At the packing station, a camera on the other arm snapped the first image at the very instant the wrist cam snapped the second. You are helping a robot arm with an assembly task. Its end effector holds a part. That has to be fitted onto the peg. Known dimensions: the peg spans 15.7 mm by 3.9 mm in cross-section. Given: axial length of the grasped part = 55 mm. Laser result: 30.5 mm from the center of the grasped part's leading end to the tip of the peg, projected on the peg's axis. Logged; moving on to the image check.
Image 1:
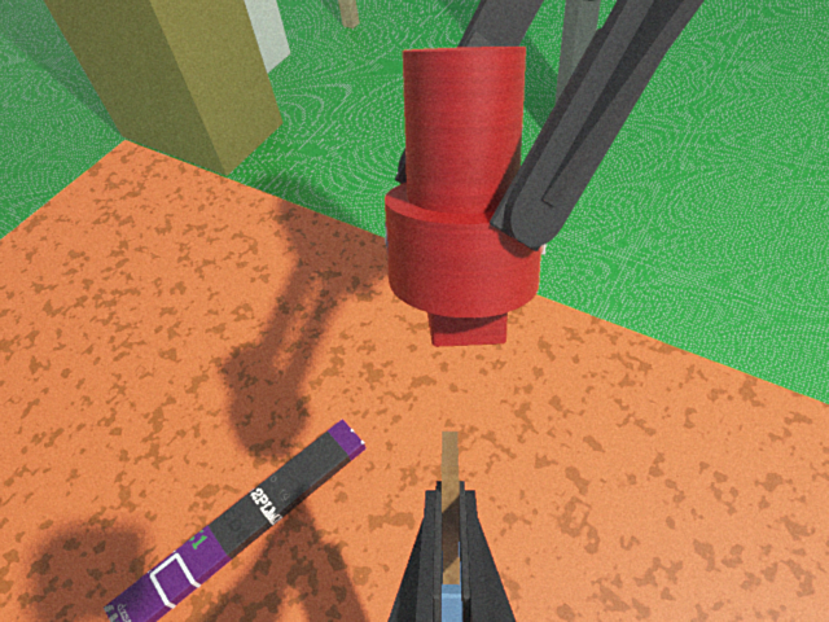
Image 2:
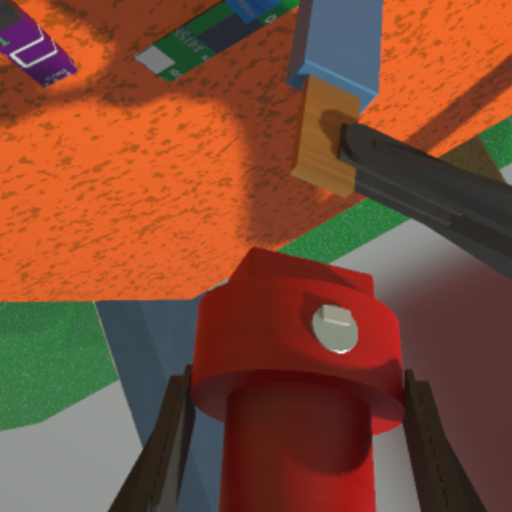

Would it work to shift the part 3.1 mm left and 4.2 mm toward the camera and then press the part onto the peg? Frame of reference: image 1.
No. Swing the part's tail end 6° away from the camera, pivoting on its leading end. Twist it 5° clockwise, as seen from its tail end. Then make that move, and slide it straight on.
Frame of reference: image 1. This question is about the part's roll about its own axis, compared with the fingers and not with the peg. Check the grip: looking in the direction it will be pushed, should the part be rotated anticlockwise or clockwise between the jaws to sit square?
It should be rotated anticlockwise between the jaws.
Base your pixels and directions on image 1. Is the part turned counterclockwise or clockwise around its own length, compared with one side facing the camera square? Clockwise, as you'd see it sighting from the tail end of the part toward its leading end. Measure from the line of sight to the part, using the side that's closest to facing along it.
counterclockwise
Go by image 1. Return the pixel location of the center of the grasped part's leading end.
(462, 318)
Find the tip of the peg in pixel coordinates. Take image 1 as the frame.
(449, 447)
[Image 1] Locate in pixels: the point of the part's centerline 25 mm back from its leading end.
(462, 208)
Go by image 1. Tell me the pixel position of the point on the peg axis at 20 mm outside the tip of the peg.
(448, 369)
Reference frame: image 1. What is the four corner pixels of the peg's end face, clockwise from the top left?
(441, 431), (457, 431), (458, 466), (441, 466)
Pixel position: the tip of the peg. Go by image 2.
(321, 182)
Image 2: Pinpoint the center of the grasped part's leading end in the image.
(299, 277)
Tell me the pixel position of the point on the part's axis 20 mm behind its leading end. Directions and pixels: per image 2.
(299, 368)
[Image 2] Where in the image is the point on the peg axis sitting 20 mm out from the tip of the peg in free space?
(314, 250)
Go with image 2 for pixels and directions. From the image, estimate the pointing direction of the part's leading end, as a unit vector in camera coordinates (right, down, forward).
[0.05, -0.77, 0.63]
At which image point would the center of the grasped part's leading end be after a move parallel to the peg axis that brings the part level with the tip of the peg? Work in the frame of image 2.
(312, 168)
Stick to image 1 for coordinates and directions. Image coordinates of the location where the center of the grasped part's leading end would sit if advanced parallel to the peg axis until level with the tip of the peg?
(462, 438)
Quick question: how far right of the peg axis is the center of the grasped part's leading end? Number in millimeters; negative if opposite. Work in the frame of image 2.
-2.5
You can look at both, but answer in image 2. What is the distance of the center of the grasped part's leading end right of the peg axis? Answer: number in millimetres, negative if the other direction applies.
-2.5
